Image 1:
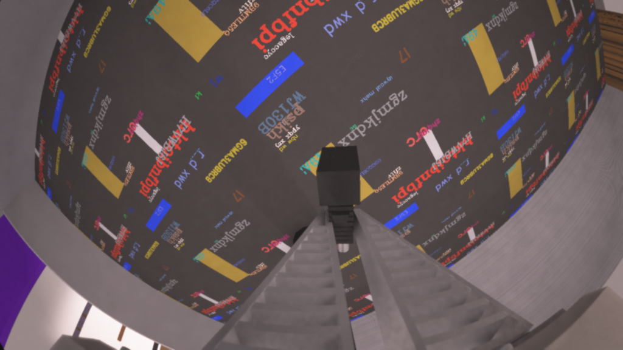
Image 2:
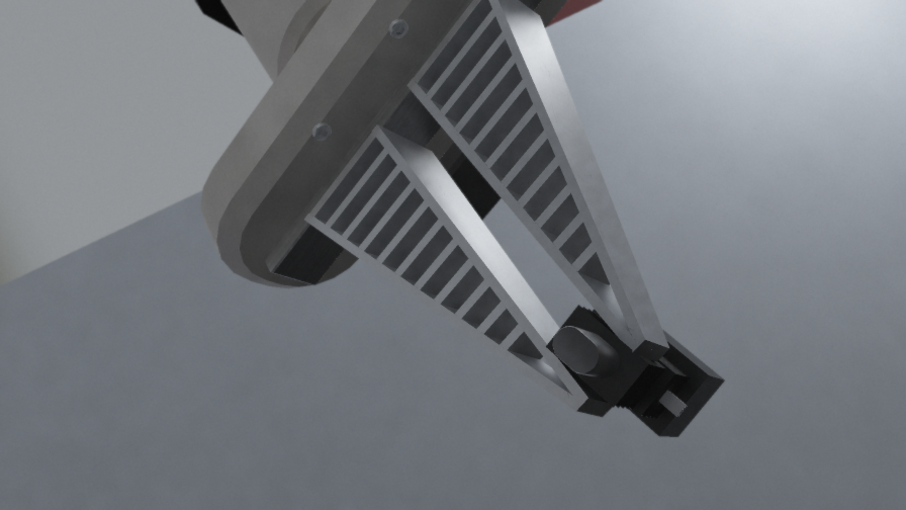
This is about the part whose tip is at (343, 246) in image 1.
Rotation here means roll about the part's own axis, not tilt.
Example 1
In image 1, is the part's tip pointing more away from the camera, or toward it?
away
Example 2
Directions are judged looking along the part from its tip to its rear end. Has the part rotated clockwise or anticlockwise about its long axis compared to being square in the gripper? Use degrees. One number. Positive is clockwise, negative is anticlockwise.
-7.0
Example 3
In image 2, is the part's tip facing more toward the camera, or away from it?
toward
